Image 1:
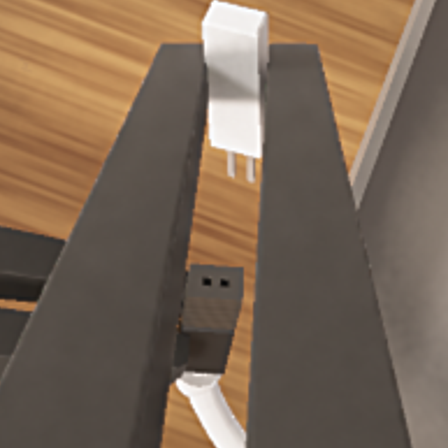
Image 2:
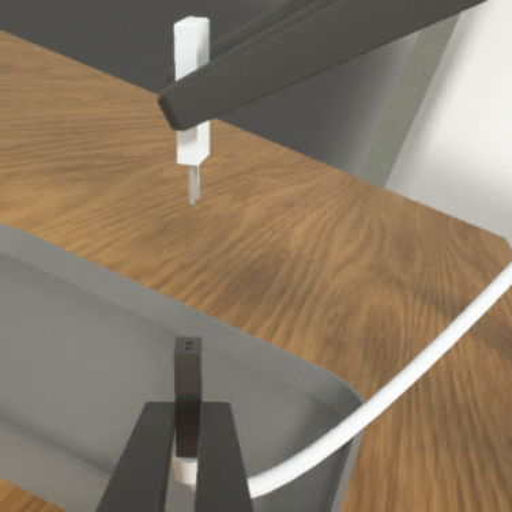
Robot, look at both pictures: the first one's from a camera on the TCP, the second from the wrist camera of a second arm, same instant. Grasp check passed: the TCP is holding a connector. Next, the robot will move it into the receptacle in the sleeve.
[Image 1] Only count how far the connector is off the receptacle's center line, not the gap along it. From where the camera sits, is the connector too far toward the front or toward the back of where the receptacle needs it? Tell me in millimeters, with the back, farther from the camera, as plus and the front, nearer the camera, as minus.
-1.3 mm
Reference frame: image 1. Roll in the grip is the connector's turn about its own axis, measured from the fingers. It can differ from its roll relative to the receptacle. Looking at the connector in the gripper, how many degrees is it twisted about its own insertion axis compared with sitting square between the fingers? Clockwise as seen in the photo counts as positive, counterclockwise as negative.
17°
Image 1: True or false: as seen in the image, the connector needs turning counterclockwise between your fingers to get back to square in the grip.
True
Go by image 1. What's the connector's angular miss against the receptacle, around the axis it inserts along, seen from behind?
17 degrees clockwise
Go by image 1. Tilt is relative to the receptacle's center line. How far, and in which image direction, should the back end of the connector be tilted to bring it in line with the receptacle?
8° to the right
